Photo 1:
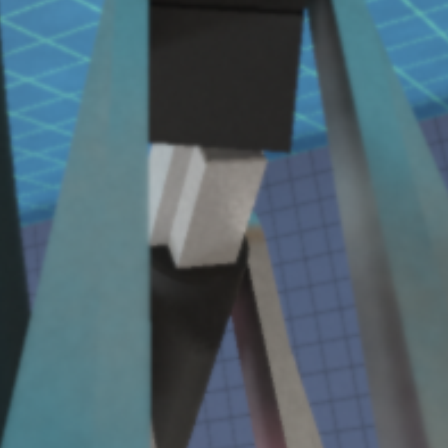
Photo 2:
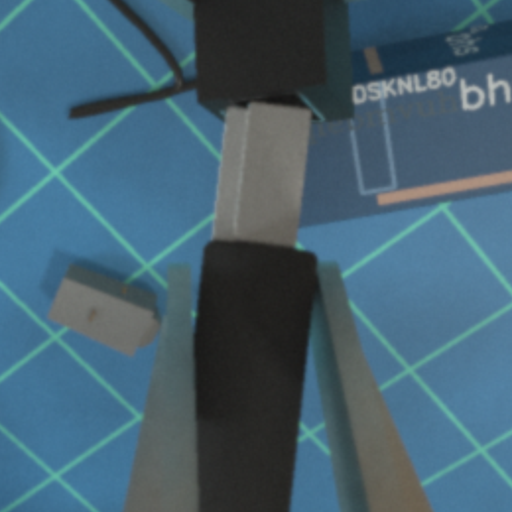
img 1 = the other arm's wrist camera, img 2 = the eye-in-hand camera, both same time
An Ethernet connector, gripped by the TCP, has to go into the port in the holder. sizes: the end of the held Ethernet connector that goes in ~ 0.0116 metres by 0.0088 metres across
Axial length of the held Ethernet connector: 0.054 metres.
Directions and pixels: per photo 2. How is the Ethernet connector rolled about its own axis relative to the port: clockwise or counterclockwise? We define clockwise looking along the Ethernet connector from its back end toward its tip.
Clockwise
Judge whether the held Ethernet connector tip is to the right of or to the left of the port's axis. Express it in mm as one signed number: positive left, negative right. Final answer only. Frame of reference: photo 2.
0.4
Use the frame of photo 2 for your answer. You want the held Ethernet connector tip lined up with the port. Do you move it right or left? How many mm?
0.4 mm right
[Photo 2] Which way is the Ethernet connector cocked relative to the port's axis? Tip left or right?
Right
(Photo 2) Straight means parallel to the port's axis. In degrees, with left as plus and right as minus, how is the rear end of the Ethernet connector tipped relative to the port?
+9°
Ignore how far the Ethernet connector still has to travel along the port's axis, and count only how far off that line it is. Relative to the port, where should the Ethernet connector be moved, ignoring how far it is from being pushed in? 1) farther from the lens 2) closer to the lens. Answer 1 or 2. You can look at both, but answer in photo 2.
1
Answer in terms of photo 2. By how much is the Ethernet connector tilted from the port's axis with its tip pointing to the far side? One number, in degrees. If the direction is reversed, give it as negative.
-3
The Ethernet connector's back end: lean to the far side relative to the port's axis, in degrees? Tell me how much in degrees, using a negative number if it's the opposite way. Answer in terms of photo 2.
3
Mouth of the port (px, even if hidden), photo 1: (218, 100)
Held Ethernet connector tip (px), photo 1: (218, 121)
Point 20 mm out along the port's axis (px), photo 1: (210, 243)
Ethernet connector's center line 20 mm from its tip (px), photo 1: (180, 257)
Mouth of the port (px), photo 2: (279, 110)
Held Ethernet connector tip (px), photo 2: (275, 115)
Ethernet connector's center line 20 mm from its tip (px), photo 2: (255, 292)
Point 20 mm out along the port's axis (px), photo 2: (287, 284)
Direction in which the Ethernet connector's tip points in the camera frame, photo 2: [0.12, -0.99, 0.04]
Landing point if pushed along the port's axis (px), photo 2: (275, 106)
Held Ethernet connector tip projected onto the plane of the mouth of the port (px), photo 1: (219, 113)
